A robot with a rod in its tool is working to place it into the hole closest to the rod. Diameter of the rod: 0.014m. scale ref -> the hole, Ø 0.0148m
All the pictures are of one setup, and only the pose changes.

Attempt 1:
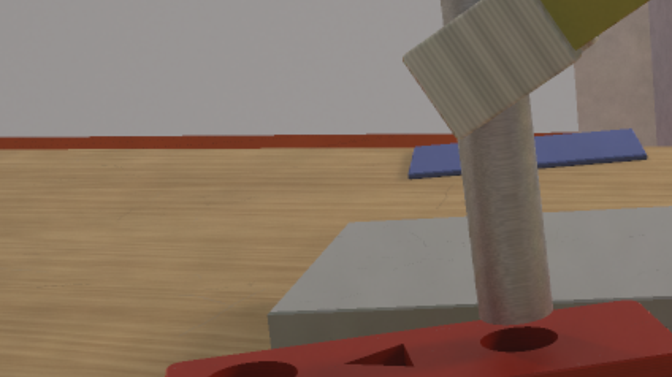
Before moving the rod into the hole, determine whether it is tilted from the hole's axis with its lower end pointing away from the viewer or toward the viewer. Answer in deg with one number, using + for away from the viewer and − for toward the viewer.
1

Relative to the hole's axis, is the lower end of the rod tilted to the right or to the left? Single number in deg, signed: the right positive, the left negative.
2

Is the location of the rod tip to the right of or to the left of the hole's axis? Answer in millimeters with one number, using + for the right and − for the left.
-0.1

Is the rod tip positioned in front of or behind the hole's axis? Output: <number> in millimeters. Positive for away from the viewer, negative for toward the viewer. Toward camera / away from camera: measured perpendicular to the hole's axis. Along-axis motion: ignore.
0.0

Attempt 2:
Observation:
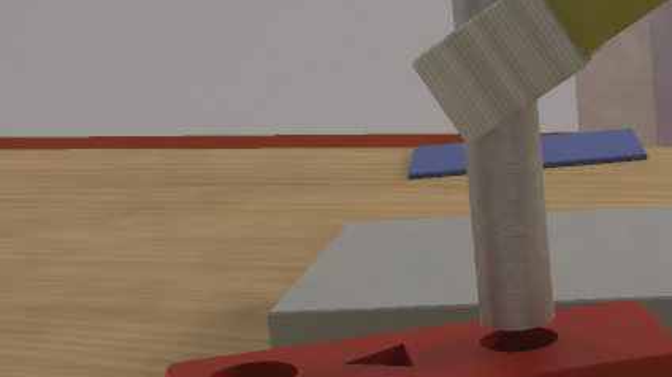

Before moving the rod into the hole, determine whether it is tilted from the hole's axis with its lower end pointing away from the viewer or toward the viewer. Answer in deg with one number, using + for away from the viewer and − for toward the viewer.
0

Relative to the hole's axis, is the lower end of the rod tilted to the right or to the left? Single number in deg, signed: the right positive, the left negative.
0

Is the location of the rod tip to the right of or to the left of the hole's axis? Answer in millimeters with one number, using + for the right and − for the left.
0.0

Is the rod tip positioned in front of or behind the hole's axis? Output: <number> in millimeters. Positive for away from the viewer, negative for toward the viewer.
0.0

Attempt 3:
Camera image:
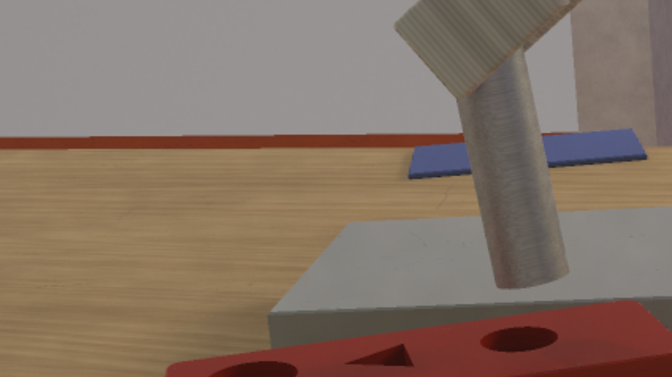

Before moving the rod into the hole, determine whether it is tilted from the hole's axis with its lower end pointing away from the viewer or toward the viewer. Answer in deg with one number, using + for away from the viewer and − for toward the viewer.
-4

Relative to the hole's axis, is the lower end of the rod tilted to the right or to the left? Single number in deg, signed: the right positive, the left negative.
7

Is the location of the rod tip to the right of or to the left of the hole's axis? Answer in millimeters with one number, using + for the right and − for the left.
3.5

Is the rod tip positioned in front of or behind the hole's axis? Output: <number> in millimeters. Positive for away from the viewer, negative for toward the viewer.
-0.7

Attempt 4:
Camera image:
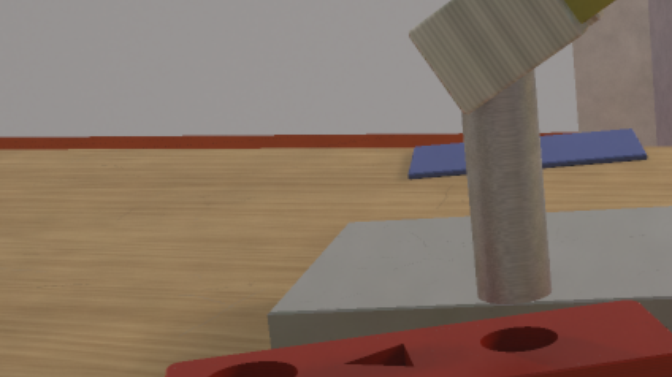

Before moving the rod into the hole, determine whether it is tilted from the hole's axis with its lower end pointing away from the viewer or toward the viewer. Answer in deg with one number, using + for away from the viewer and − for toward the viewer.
0

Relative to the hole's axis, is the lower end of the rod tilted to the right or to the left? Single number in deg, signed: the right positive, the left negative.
0

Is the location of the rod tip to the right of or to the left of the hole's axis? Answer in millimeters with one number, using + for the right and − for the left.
-0.1

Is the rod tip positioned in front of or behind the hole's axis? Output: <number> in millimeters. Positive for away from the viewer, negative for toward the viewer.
0.0
